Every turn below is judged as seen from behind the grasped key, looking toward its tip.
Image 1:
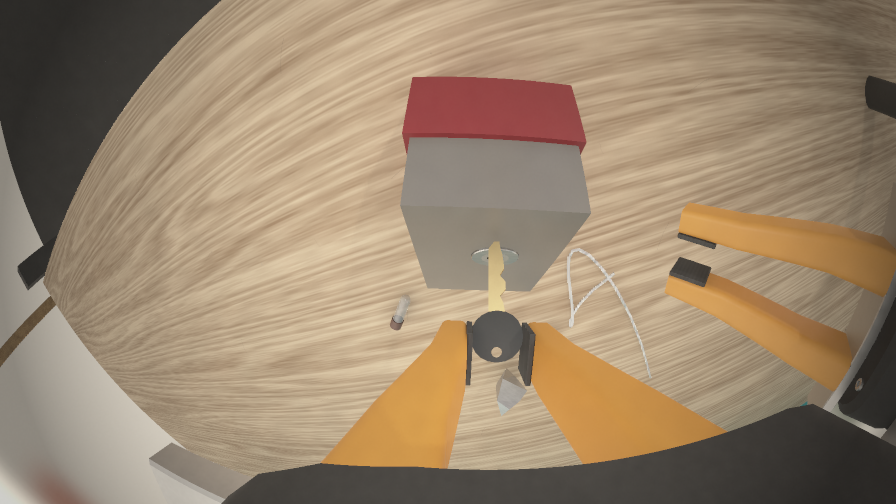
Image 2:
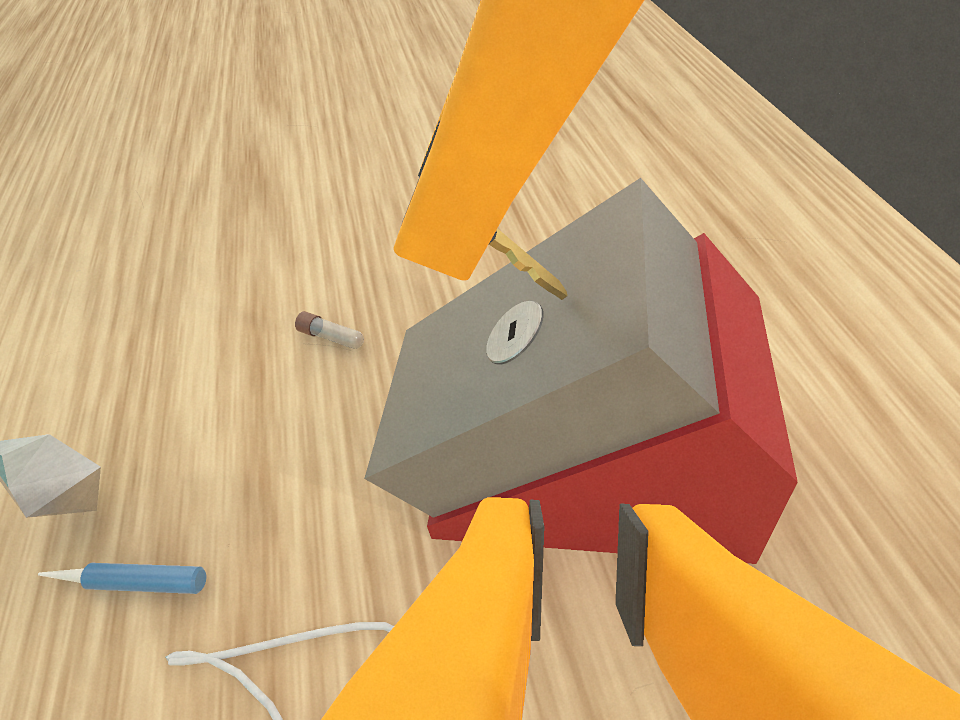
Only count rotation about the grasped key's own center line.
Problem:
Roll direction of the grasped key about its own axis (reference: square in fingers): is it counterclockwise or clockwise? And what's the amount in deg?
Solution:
Counterclockwise, 8°
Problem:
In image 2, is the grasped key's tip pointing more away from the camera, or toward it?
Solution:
Away
